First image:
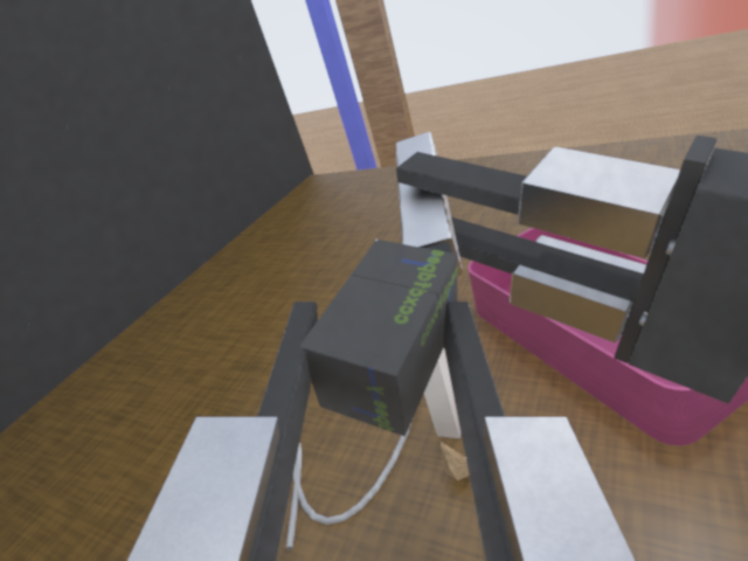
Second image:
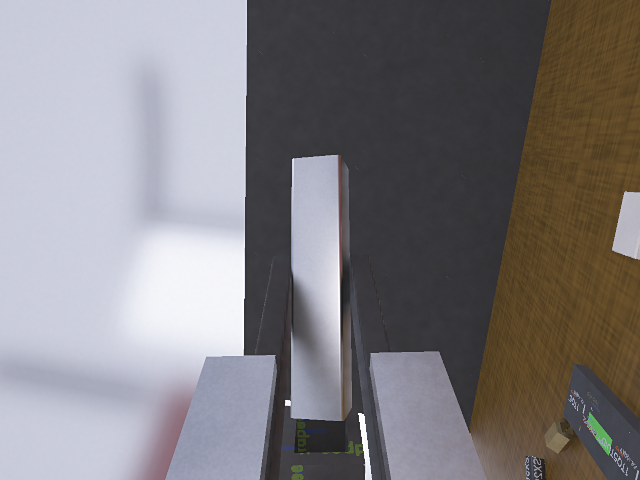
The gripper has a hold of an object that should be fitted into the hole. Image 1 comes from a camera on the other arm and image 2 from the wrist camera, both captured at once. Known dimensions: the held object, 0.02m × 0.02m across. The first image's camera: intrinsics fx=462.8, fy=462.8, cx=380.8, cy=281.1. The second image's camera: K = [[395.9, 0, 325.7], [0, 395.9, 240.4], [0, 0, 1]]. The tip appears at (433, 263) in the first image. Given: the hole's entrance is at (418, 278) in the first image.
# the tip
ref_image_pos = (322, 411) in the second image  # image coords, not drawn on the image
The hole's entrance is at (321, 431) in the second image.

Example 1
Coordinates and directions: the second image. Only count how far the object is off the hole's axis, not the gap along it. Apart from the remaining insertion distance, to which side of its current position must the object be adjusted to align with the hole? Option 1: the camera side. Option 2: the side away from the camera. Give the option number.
2
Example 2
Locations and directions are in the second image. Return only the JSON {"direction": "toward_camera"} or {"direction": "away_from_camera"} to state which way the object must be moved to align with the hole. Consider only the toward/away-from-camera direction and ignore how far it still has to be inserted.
{"direction": "away_from_camera"}
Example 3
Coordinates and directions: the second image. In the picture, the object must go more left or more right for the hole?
More left
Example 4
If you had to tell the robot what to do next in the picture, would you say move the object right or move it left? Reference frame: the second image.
I'd say move it left.
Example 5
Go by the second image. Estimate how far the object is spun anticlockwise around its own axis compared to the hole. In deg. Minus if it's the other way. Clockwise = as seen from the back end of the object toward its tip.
-14
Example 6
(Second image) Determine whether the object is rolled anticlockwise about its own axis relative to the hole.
no
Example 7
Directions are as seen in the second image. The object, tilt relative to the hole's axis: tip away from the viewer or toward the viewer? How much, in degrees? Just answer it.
25° toward
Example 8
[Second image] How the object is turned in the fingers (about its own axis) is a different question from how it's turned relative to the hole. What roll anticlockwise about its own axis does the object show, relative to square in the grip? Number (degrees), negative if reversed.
-13
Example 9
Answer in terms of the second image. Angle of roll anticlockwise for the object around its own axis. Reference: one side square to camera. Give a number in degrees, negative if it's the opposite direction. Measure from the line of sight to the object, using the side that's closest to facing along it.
-13
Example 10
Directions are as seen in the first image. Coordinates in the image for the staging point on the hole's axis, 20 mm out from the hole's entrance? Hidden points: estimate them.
(435, 248)
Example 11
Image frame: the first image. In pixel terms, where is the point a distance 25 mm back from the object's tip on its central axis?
(428, 227)
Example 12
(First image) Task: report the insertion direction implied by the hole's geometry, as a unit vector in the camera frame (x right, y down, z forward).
[-0.41, 0.64, -0.65]
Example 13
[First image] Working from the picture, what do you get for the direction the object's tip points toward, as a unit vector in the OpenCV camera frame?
[0.00, 0.66, -0.76]
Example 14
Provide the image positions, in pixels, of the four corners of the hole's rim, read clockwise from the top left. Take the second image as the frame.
(296, 414), (345, 413), (348, 451), (294, 453)
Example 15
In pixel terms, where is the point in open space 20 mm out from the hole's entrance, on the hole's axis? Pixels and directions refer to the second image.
(320, 388)
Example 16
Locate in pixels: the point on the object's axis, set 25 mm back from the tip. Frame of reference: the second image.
(322, 344)
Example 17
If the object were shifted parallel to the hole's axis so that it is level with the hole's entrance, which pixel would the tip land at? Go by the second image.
(323, 436)
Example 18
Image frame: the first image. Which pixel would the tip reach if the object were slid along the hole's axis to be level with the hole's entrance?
(423, 281)
